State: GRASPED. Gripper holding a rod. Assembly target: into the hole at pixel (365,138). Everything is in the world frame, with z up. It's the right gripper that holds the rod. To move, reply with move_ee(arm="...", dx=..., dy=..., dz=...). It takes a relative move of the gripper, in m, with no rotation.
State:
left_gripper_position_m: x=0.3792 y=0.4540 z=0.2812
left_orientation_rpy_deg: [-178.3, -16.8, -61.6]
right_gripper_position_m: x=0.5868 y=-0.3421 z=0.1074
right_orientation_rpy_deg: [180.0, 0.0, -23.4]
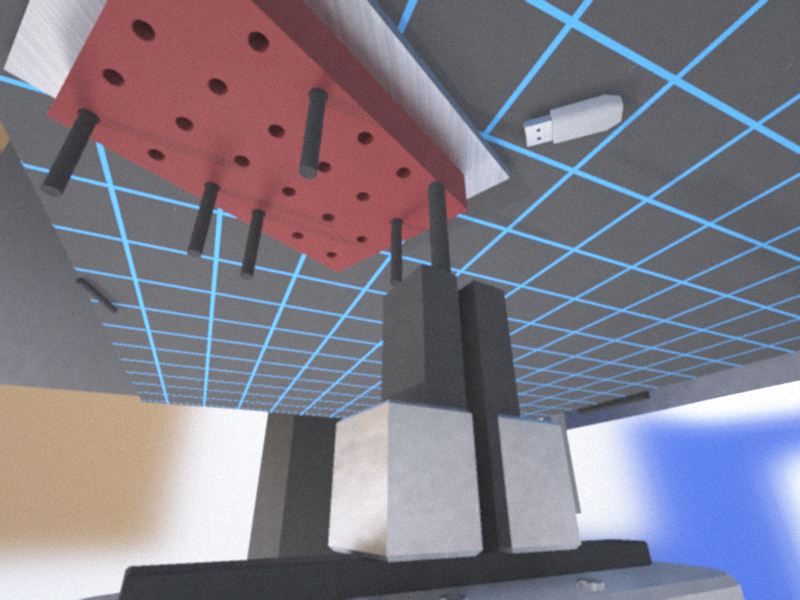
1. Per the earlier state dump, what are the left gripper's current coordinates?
x=0.3792 y=0.4540 z=0.2812
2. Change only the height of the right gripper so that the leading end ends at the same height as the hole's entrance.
move_ee(arm="right", dx=0.0000, dy=0.0000, dz=-0.0352)
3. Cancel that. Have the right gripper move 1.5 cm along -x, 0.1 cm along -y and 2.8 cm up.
move_ee(arm="right", dx=-0.0150, dy=-0.0010, dz=0.0280)
